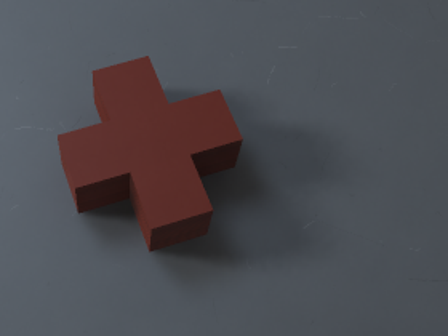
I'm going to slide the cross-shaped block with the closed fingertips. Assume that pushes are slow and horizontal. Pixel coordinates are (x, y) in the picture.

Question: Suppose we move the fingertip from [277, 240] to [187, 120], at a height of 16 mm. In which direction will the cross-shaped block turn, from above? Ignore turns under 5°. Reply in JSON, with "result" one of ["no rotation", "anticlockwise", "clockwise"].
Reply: {"result": "anticlockwise"}
